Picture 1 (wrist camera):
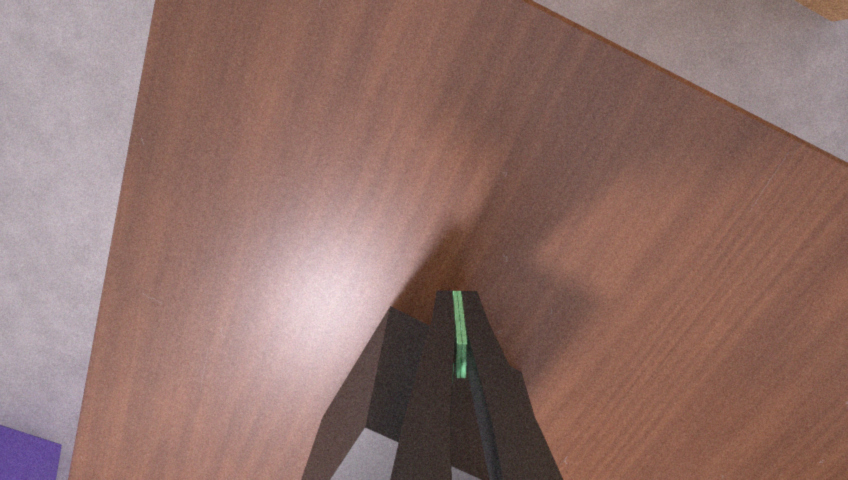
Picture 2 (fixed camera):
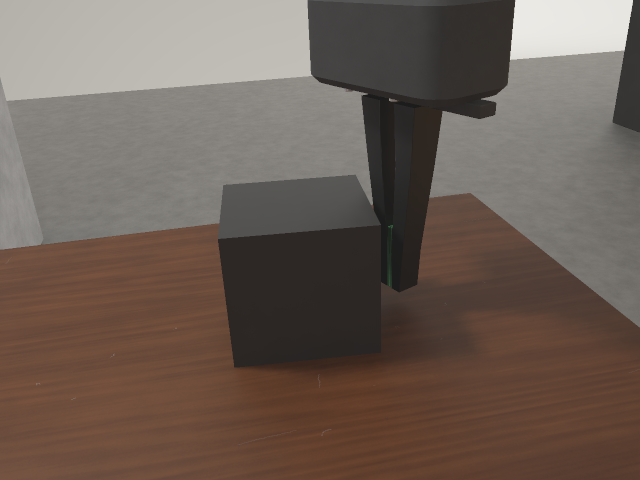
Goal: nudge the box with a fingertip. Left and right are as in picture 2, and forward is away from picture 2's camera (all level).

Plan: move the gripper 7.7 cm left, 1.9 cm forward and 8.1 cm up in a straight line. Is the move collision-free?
No
